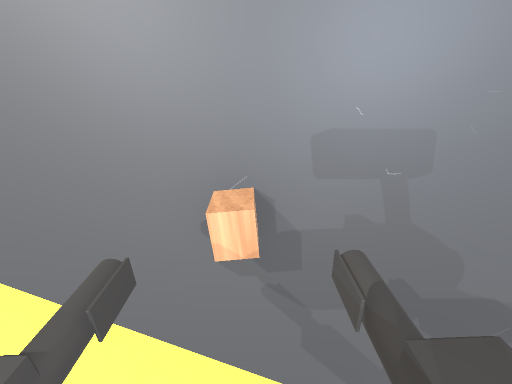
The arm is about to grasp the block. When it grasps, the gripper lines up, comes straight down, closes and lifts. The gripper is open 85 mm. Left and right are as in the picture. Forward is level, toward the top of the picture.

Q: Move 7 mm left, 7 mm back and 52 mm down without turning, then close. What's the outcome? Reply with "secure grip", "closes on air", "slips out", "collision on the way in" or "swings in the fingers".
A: secure grip

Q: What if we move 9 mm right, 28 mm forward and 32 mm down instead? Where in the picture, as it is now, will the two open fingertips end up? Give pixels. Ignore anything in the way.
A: (169, 182) and (337, 176)
